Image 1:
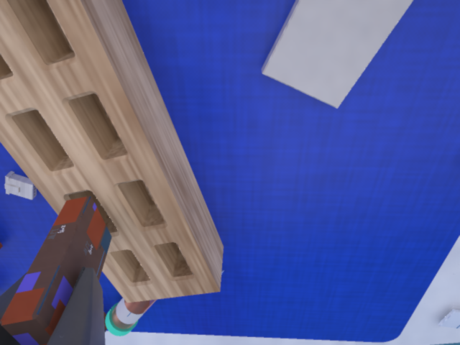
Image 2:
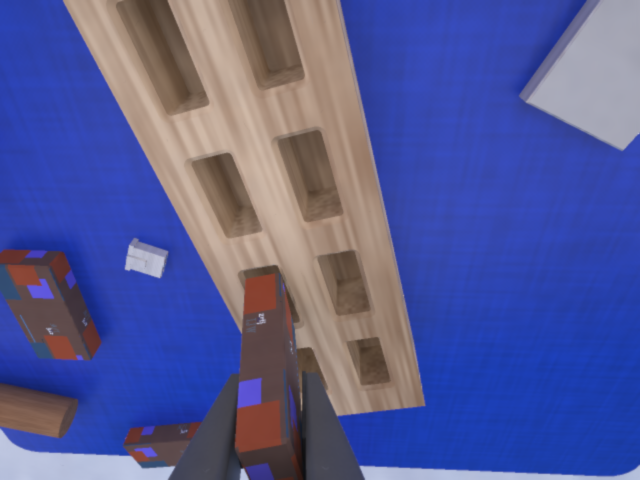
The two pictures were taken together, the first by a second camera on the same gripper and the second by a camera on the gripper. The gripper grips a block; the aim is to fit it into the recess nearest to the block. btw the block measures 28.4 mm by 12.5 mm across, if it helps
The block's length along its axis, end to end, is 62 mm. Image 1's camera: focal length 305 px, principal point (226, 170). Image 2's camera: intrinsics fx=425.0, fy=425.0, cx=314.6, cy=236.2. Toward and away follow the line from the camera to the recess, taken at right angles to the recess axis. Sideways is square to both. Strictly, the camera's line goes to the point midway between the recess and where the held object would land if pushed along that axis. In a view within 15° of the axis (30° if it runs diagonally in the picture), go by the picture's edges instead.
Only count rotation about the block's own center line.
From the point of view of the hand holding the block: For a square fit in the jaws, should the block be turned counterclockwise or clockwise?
clockwise
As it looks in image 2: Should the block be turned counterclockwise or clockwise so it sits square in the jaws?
clockwise
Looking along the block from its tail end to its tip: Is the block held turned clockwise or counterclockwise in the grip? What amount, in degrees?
counterclockwise, 9.2°
